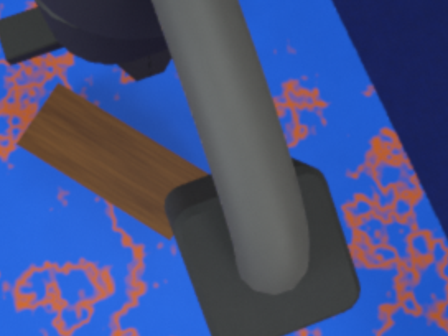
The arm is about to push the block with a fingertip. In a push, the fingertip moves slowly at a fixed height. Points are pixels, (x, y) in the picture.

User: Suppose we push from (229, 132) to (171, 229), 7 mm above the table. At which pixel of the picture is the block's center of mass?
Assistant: (114, 162)

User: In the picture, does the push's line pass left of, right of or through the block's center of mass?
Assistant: Right of it

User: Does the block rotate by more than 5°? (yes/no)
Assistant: yes
